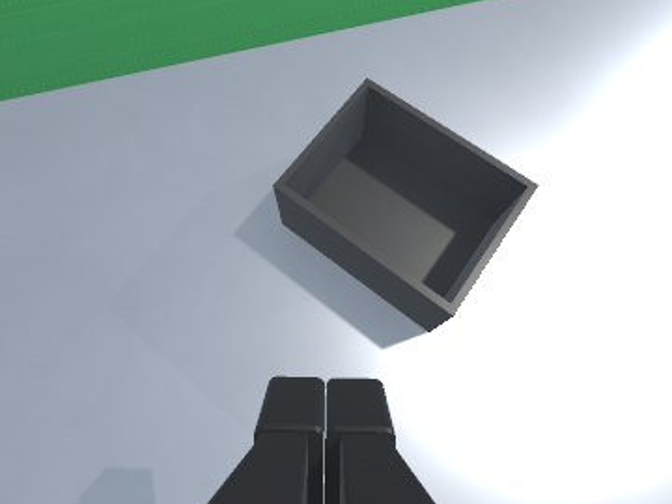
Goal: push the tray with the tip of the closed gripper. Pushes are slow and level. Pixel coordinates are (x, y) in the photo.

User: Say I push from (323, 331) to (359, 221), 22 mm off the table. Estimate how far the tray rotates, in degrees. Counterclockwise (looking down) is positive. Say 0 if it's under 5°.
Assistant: -15

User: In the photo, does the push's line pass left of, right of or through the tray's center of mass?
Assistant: Left of it

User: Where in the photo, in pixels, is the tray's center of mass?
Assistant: (397, 210)

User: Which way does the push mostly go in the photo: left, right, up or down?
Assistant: up
